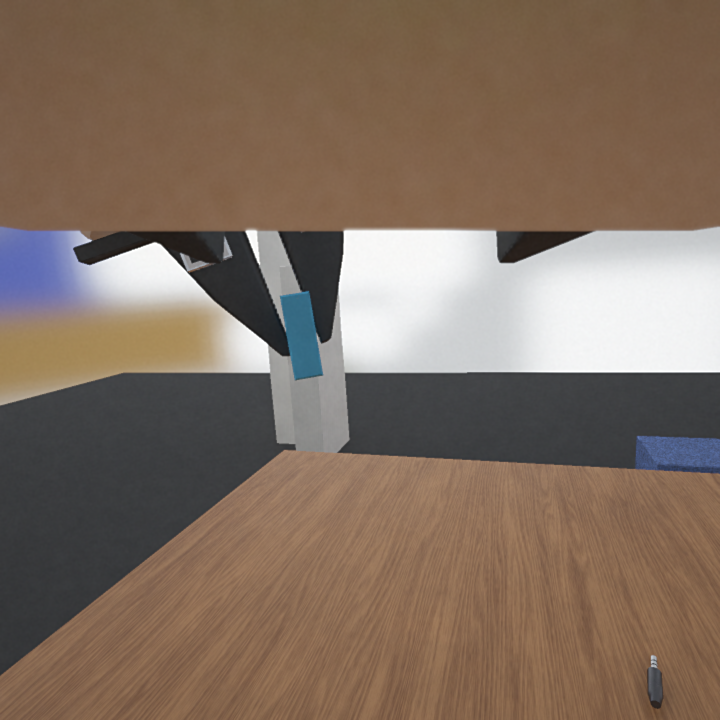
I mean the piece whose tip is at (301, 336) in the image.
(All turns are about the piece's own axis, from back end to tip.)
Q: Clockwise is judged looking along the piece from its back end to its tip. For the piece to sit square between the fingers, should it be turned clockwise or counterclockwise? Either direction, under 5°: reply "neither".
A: Clockwise
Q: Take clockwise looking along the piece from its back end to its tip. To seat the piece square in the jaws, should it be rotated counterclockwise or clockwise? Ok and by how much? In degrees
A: Clockwise, 11°
